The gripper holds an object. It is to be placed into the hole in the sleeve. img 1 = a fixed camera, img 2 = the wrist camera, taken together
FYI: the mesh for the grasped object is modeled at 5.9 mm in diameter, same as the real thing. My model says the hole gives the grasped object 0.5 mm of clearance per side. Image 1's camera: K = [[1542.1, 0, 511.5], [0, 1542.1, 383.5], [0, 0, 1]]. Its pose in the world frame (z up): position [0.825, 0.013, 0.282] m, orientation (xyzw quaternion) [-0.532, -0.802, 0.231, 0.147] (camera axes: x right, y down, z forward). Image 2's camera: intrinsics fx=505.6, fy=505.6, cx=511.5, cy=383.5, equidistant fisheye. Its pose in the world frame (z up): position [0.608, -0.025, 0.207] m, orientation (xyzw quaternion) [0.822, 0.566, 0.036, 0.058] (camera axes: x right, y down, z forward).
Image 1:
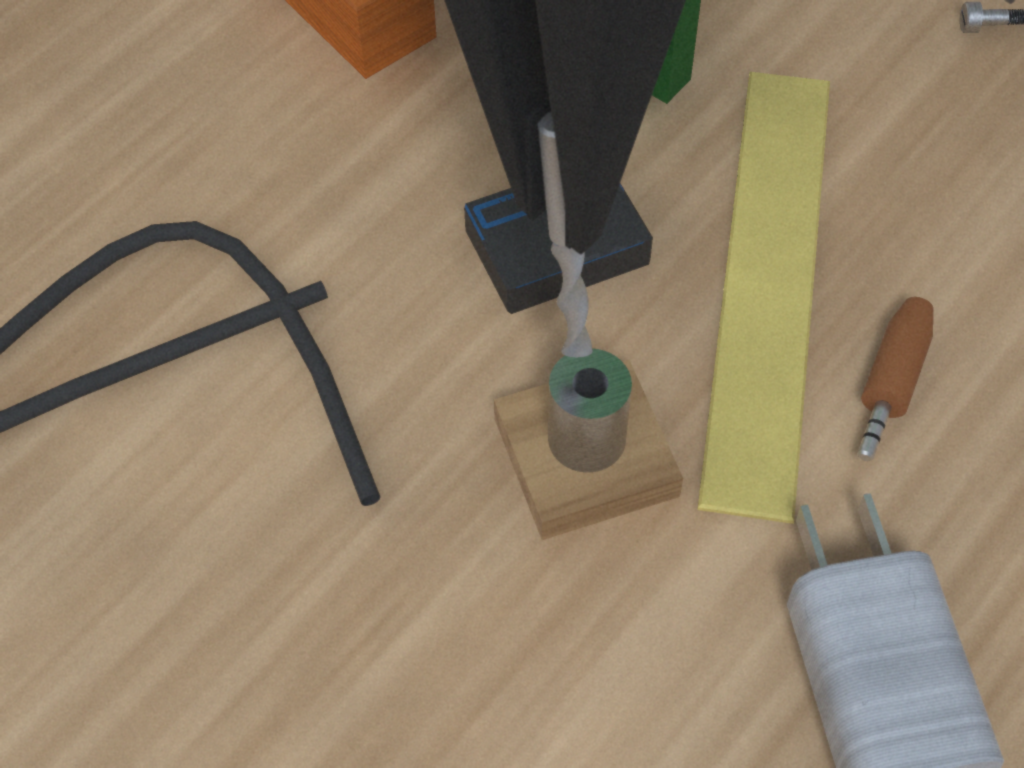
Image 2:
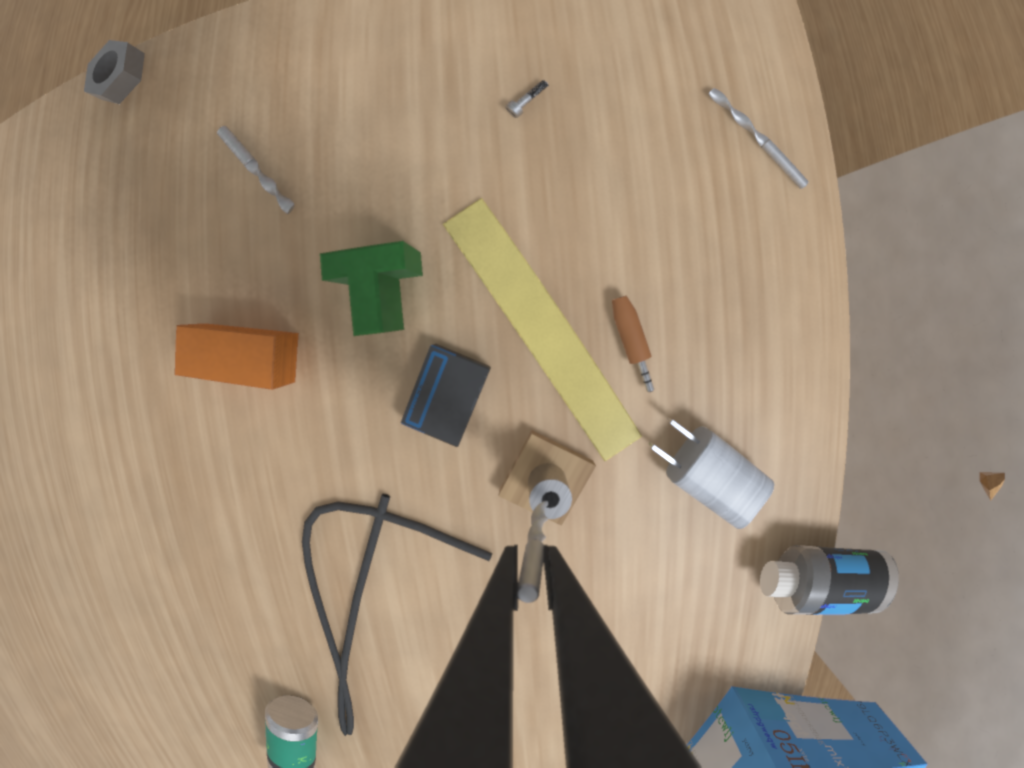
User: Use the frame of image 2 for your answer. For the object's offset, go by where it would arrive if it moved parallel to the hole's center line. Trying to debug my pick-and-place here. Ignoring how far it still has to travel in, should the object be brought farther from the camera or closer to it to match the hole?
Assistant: Farther
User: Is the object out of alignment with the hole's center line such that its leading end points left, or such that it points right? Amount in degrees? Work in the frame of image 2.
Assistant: right, 6°
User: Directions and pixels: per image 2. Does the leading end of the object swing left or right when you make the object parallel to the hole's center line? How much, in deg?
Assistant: left, 6°
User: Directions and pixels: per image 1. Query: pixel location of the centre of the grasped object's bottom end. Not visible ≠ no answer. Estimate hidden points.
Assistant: (576, 351)
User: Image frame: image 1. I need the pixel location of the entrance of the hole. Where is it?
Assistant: (590, 383)
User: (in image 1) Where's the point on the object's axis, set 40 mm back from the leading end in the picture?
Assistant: (564, 209)
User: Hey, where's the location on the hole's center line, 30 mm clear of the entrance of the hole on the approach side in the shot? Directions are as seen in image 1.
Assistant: (596, 293)
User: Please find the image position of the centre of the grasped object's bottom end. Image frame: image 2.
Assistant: (541, 506)
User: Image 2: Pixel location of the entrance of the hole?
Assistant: (550, 499)
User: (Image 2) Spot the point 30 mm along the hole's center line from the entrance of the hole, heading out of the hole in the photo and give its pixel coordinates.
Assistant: (556, 533)
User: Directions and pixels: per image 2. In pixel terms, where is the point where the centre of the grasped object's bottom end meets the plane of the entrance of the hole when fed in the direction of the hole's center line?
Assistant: (540, 499)
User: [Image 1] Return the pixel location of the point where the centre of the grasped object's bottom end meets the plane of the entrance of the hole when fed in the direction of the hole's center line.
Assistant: (575, 371)
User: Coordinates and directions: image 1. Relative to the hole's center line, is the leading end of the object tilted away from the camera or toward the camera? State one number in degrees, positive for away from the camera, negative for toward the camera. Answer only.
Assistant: -4
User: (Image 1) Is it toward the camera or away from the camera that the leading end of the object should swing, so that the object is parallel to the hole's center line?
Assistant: away
